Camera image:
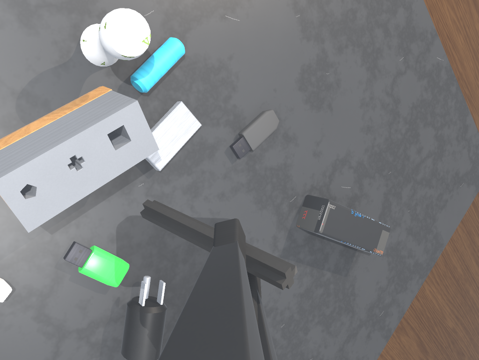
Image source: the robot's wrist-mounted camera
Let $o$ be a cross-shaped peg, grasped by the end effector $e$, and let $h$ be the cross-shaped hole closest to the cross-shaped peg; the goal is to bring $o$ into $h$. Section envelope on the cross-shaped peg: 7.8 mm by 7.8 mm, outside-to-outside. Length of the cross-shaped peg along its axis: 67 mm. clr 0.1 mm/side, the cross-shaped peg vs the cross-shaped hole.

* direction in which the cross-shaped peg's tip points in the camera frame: [-0.75, -0.27, 0.60]
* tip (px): x=148, y=208

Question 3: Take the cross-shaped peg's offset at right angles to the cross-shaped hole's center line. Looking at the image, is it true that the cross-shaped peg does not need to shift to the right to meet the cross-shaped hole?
Yes

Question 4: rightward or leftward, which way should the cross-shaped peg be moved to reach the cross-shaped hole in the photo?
leftward
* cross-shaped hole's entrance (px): x=76, y=163
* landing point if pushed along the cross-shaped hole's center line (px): x=82, y=159
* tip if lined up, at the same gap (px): x=141, y=214
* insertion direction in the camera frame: [-0.63, -0.31, 0.71]

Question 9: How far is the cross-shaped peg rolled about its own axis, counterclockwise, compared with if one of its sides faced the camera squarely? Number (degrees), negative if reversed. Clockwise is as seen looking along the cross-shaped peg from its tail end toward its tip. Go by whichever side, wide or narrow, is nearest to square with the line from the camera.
-29
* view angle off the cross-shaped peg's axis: 44 degrees

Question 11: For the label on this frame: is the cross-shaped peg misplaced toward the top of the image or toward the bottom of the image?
Top
